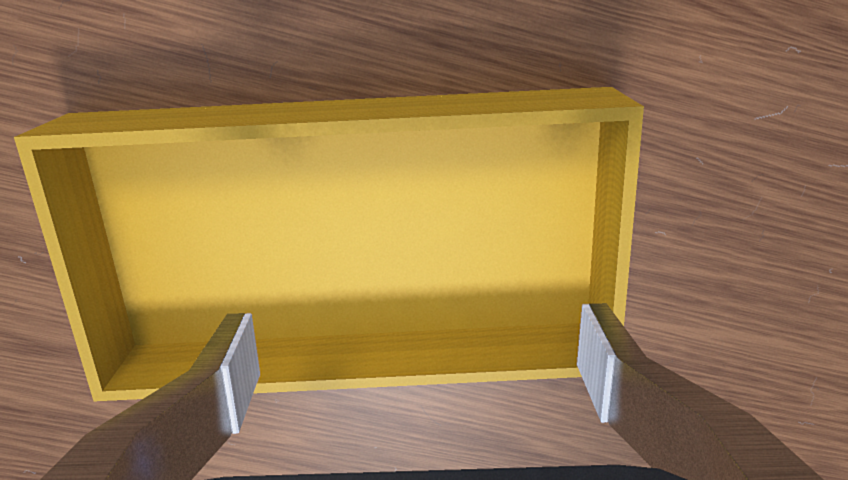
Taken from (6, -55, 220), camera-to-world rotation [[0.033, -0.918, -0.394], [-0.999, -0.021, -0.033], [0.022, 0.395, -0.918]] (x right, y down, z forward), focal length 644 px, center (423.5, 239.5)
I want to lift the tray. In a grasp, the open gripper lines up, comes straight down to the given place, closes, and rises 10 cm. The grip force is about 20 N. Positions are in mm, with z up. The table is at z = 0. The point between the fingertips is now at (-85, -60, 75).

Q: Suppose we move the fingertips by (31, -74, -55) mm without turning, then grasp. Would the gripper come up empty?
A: No.

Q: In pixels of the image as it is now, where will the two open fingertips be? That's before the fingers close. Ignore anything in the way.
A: (517, 174) and (776, 168)

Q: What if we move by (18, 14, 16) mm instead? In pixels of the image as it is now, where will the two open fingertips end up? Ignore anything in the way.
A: (174, 312) and (547, 302)

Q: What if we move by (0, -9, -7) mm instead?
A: (294, 330) and (604, 321)

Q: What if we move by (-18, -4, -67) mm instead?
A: (311, 285) and (540, 279)

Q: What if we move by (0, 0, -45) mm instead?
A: (286, 269) and (545, 262)
